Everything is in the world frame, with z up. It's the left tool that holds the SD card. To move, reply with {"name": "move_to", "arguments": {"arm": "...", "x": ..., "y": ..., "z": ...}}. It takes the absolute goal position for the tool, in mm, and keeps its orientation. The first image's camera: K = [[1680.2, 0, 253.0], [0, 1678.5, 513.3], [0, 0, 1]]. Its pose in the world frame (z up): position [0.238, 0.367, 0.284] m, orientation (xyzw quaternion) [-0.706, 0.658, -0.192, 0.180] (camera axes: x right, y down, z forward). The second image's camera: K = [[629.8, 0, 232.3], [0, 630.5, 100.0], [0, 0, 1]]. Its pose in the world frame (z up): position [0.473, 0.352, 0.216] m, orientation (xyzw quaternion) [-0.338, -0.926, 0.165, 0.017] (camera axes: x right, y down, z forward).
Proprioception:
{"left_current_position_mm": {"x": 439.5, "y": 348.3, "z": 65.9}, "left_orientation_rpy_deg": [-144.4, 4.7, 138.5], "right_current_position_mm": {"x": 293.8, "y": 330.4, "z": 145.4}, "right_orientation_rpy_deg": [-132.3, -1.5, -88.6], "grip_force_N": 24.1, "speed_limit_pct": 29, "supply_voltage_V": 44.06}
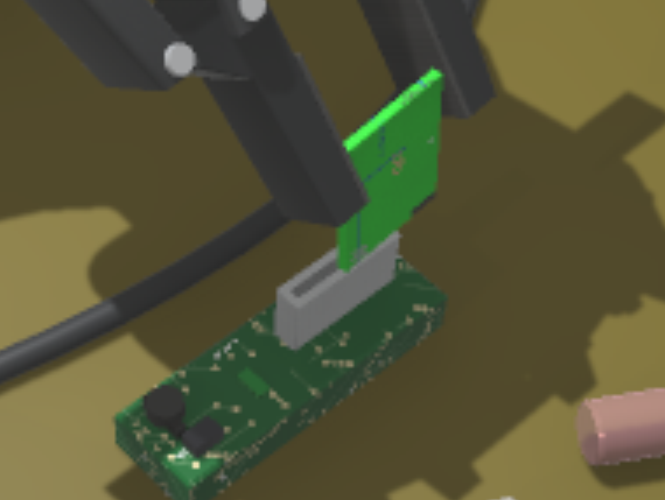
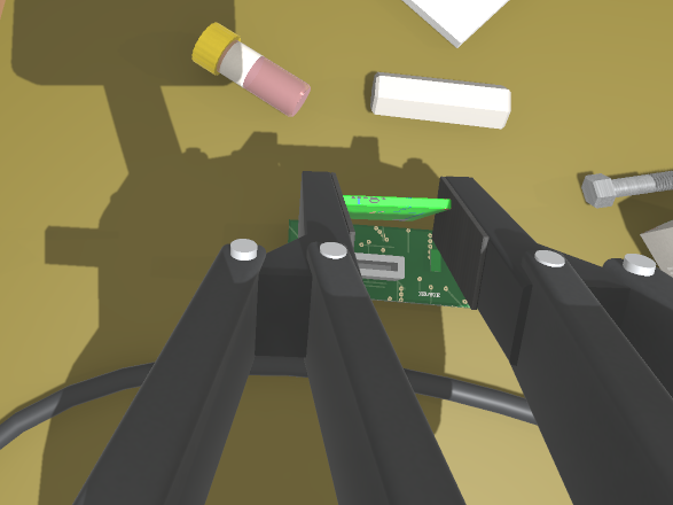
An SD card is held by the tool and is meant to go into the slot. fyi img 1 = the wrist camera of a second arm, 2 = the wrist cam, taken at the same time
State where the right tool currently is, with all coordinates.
{"x": 293.8, "y": 330.4, "z": 145.4}

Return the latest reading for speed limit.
29%

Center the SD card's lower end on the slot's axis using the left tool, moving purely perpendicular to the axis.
{"name": "move_to", "arguments": {"arm": "left", "x": 447.7, "y": 355.9, "z": 65.9}}

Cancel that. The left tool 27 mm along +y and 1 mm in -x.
{"name": "move_to", "arguments": {"arm": "left", "x": 438.5, "y": 375.3, "z": 65.9}}
